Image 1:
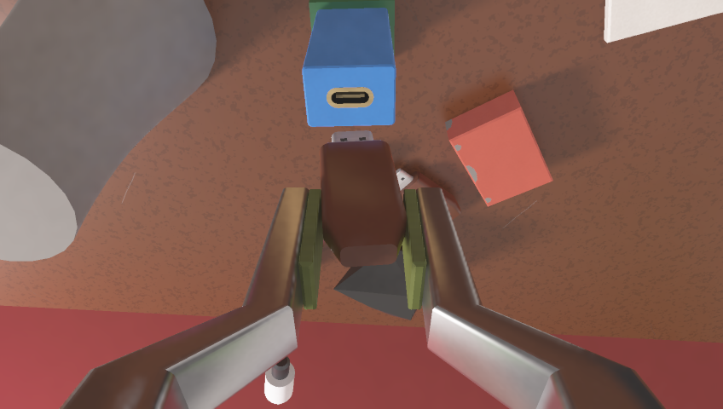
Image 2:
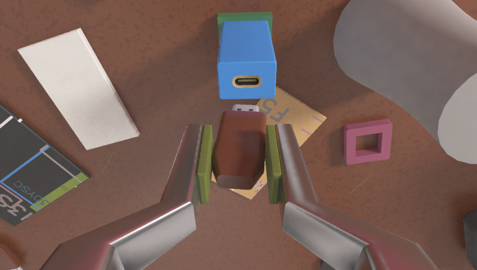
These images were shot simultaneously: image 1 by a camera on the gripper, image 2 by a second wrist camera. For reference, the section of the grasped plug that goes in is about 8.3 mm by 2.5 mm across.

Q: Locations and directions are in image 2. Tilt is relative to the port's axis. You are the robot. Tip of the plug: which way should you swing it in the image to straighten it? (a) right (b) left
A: b

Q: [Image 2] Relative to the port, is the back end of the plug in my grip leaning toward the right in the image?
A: No

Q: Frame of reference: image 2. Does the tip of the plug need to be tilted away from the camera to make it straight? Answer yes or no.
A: no

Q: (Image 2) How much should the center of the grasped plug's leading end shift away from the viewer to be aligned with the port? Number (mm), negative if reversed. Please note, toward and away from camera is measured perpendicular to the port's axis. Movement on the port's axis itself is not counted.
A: 0
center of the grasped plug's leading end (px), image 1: (351, 135)
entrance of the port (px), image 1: (350, 97)
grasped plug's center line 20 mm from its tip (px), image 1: (360, 198)
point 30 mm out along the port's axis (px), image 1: (346, 170)
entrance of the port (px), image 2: (247, 81)
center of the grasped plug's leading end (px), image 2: (245, 107)
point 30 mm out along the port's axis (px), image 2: (249, 131)
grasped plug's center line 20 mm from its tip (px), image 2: (240, 146)
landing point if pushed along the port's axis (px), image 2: (245, 81)
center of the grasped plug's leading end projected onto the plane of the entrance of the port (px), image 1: (353, 97)

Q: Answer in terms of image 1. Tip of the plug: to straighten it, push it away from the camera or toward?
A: Away

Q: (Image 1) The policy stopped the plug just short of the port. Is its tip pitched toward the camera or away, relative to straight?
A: Its tip is pitched toward the camera.
